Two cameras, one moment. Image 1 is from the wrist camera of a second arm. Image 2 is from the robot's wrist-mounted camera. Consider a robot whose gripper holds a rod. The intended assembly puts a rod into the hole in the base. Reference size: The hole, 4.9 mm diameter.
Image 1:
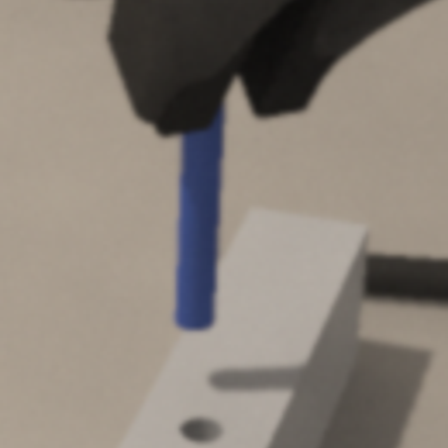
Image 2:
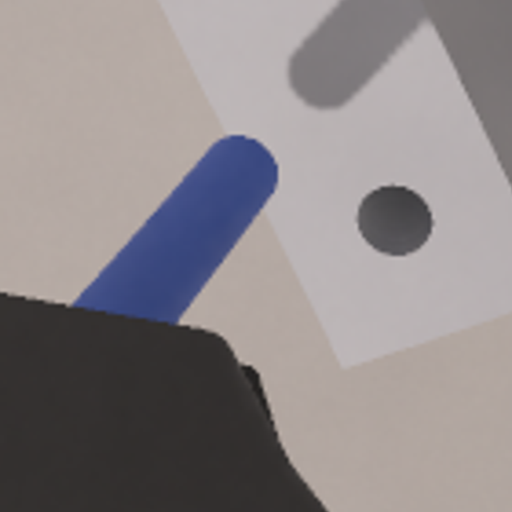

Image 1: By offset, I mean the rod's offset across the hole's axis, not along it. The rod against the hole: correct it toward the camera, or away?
toward the camera

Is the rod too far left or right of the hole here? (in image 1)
left

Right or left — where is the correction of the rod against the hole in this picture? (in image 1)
Right

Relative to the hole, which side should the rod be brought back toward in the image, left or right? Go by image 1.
Right
